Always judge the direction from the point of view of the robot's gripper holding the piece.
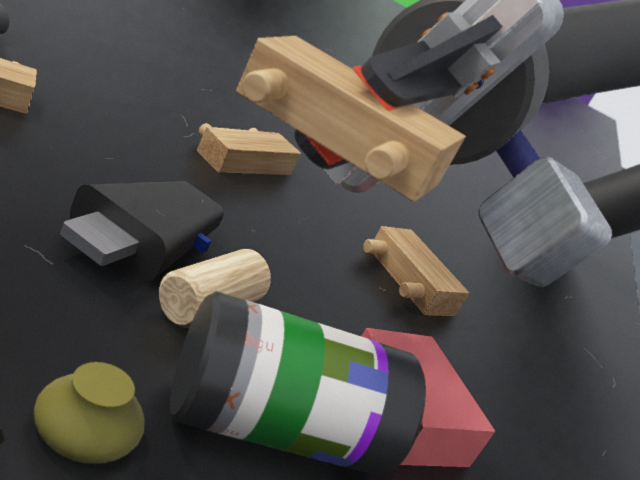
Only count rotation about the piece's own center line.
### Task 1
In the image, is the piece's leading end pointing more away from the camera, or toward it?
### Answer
Toward

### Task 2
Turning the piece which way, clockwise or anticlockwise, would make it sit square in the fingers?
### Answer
Anticlockwise

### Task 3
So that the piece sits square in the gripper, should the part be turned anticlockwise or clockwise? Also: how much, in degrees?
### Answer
Anticlockwise, 20.0°
